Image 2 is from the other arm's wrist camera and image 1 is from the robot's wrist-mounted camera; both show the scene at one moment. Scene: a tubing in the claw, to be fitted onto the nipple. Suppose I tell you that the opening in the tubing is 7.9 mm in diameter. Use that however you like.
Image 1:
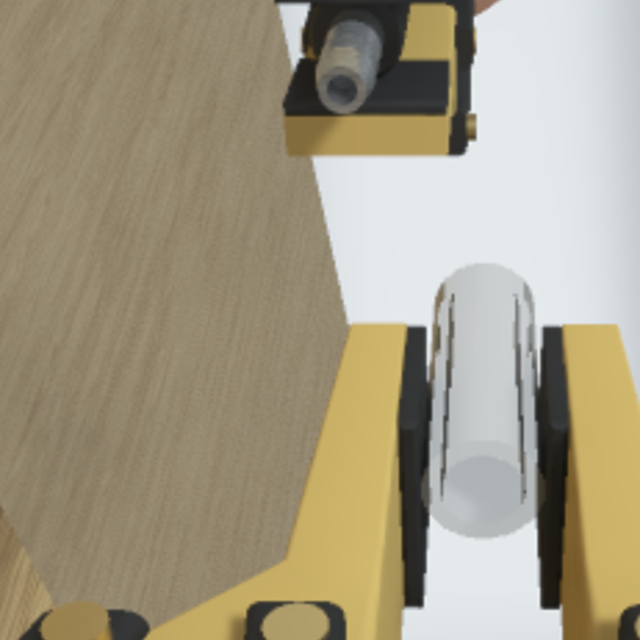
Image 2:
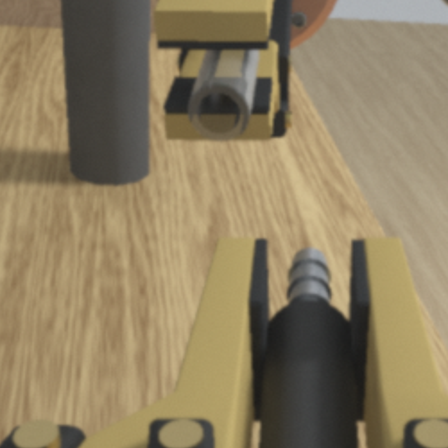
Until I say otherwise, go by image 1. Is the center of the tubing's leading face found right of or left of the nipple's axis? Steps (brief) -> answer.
Leading end at (484, 306), nipple at (342, 90)
Gap along the axis ≈ 23.7 mm
Pushed straight on, it lands at (484, 217)
Its miss has a component of 156.6 px right
Scale that way ≈ 7.97 px/mm
Offset = 156.6 / 7.97 = 19.6 mm
=> Right
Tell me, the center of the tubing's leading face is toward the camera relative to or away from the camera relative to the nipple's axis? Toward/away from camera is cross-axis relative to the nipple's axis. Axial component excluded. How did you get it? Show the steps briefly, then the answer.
Image 1: leading end at (484, 306), nipple at (342, 90)
Image 2: leading end at (218, 113), nipple at (309, 262)
Let g be the gap along the axis, d the offset away from image 1's camera, and s the offset to the right in image 1
s ≈ 19.6 mm
In image 1 it looks 18.4 mm out along the axis: 0.35 g + 0.92 d - 0.16 s = 18.4
In image 2 it looks 27.3 mm out along the axis: 0.52 g - 0.12 d + 0.85 s = 27.3
Solving: g = 23.8 mm, d = 14.4 mm
=> Away
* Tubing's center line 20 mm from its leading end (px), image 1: (483, 402)
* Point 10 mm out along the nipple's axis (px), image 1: (333, 120)
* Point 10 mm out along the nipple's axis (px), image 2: (309, 233)
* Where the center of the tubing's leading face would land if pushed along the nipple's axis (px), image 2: (205, 169)
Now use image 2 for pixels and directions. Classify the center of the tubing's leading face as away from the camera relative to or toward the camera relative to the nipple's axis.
Toward
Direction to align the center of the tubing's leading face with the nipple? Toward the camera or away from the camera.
Away
